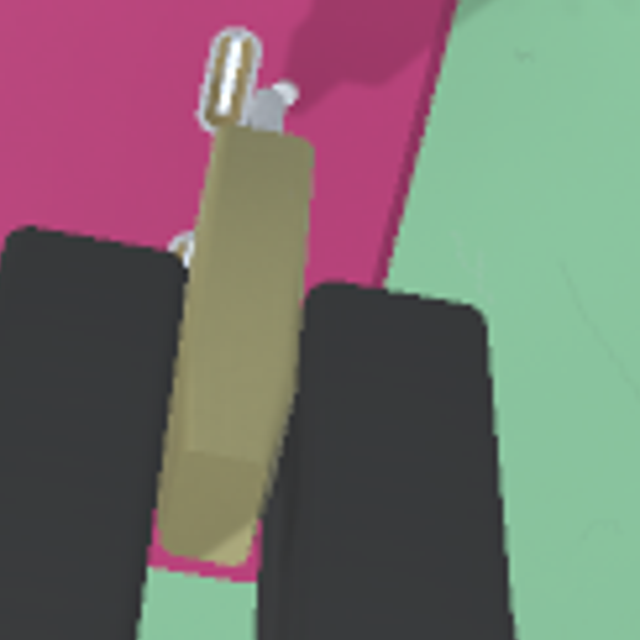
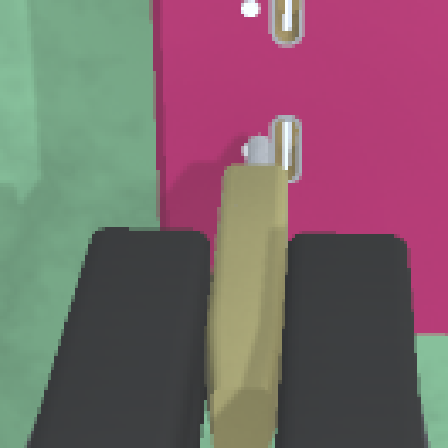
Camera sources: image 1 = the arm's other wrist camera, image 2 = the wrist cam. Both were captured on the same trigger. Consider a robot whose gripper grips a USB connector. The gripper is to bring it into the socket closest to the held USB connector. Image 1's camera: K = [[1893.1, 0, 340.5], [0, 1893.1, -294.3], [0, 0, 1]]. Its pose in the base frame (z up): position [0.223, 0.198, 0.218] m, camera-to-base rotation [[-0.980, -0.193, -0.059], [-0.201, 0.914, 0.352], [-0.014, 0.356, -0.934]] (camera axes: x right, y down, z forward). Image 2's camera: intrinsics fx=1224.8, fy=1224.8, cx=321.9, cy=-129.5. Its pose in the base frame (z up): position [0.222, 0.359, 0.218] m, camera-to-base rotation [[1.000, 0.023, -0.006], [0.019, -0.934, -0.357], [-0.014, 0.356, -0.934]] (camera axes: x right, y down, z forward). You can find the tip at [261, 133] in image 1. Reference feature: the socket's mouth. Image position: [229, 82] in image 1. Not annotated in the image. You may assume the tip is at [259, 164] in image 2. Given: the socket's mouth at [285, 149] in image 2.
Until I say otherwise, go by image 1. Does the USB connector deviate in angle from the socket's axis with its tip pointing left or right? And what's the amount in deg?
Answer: right, 1°
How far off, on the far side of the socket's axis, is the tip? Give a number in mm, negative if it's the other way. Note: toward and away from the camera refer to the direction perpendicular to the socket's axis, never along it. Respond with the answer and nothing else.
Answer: 1
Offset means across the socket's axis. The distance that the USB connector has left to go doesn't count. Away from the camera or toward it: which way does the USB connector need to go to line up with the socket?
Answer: toward
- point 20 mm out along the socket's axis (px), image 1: [208, 246]
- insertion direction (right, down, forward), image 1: [0.01, -0.36, 0.93]
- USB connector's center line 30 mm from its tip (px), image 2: [245, 357]
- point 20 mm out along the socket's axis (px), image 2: [277, 260]
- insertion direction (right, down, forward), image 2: [0.01, -0.36, 0.93]
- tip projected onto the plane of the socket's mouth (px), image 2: [261, 142]
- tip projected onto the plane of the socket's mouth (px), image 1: [264, 100]
